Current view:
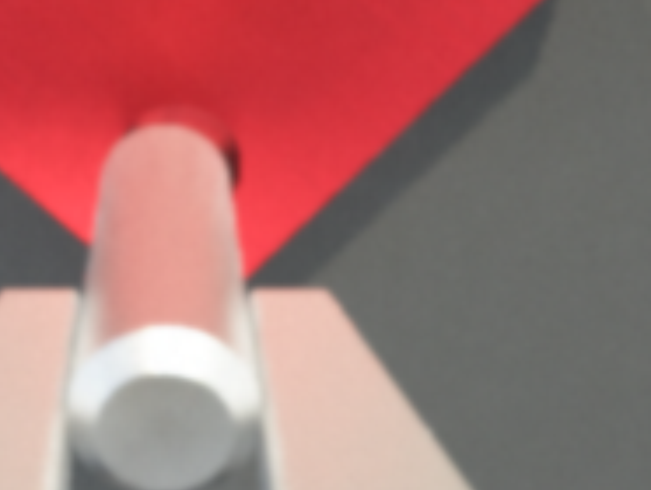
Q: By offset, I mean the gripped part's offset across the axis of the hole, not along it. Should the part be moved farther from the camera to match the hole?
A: Yes
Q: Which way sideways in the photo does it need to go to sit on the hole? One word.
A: right
